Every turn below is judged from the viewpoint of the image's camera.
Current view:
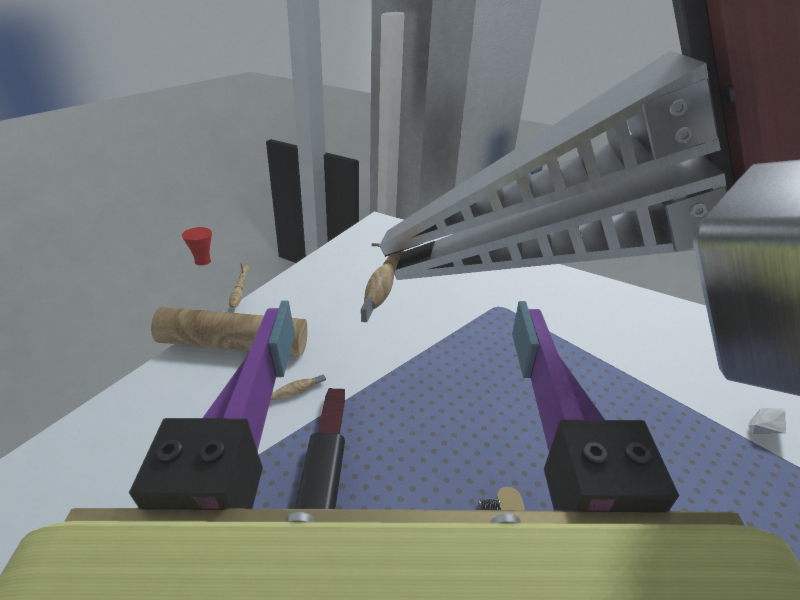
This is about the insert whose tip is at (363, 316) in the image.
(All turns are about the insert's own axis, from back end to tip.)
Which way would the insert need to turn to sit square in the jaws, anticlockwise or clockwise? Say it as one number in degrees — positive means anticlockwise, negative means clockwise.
24
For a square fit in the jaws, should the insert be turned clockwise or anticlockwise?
anticlockwise
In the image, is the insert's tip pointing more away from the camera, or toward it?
toward
